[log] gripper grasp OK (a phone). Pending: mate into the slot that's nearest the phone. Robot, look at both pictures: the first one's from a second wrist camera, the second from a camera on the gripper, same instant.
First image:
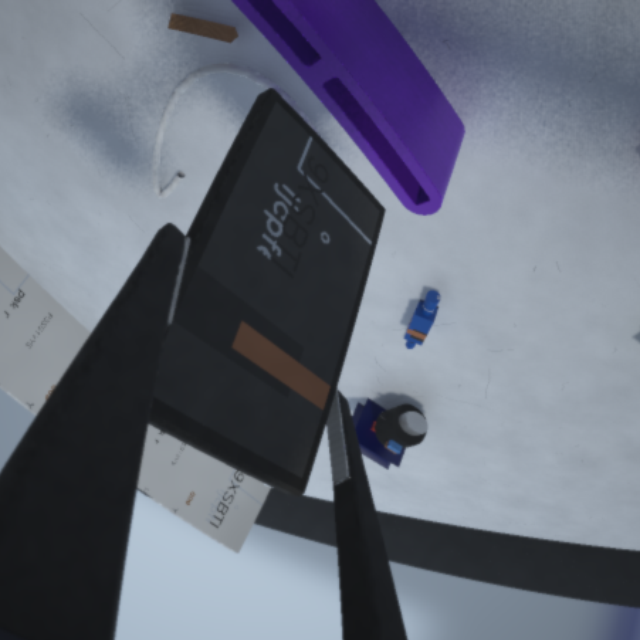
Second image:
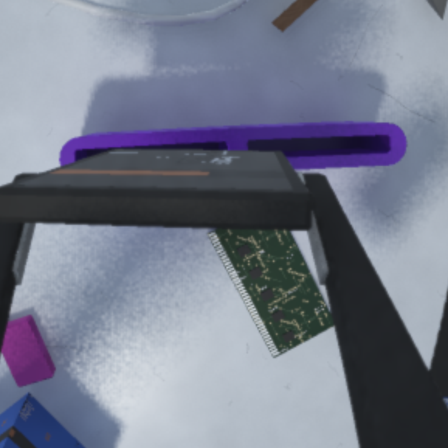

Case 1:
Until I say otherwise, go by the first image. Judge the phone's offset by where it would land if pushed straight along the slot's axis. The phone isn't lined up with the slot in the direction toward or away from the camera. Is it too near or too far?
Too near
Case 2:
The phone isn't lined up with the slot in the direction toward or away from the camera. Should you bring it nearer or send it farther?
Farther
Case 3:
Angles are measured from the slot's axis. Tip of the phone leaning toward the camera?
Yes
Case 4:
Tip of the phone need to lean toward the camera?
No
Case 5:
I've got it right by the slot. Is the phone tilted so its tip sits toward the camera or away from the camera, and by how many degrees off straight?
Tip toward the camera, 4°
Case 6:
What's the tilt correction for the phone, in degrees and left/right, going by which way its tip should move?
8° right
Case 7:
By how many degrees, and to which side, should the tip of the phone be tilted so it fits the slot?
8° to the right
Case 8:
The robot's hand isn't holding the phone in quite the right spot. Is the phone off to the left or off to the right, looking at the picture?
It's off to the left.
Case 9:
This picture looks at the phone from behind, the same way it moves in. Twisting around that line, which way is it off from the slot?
Clockwise.
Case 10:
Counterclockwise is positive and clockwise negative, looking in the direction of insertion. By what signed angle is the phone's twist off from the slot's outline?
-3°
